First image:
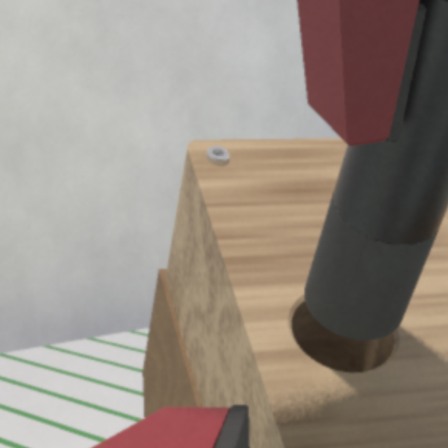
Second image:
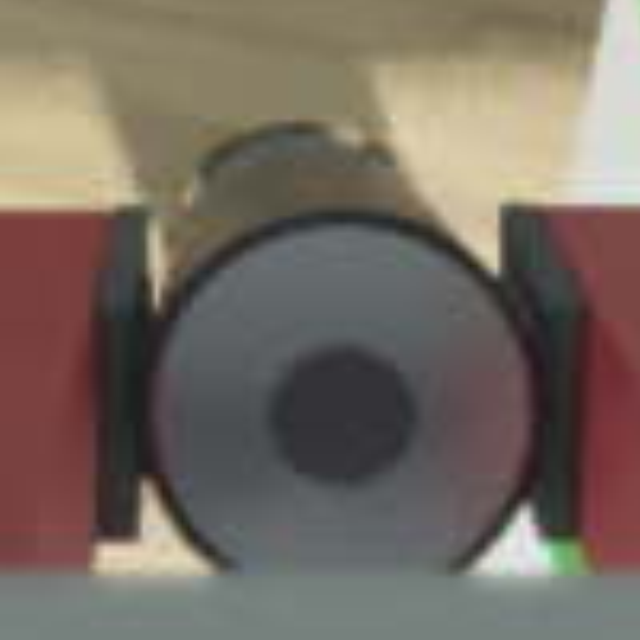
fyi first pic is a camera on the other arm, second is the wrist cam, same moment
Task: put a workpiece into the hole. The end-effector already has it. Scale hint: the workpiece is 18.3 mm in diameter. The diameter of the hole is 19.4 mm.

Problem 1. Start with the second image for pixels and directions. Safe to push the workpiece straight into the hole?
Yes. It's lined up and straight, so guide it straight in.
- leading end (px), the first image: (353, 302)
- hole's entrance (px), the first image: (344, 329)
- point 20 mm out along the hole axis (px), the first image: (372, 249)
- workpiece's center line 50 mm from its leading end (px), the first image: (437, 63)
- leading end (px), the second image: (303, 262)
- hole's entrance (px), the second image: (300, 254)
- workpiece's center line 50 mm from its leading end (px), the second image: (329, 364)
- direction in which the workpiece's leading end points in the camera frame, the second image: [0.03, -0.12, 0.99]
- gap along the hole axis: 7 mm
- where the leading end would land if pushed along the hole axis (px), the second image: (300, 252)
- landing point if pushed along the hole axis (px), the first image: (344, 329)
